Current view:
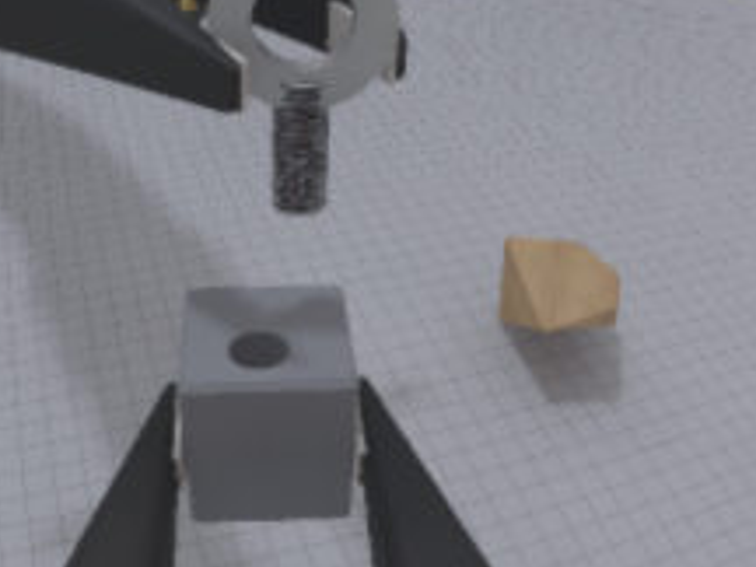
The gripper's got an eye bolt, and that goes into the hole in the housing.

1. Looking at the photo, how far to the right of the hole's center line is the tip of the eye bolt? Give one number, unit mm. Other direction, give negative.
+7
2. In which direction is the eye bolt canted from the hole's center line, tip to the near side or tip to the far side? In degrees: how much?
2 deg to the near side
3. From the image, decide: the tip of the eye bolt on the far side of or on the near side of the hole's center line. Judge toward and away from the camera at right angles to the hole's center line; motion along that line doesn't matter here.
far side
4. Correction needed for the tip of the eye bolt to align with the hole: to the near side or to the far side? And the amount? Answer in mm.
14 mm to the near side
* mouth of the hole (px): (258, 350)
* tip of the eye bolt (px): (299, 205)
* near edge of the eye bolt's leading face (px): (300, 218)
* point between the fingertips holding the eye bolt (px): (322, 73)
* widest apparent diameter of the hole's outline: 62 px
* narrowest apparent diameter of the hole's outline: 38 px
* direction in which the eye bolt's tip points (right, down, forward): [-0.02, 0.84, 0.53]
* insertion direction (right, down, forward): [0.00, 0.82, 0.57]
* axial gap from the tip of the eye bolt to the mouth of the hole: 21 mm
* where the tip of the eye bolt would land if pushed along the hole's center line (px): (299, 304)
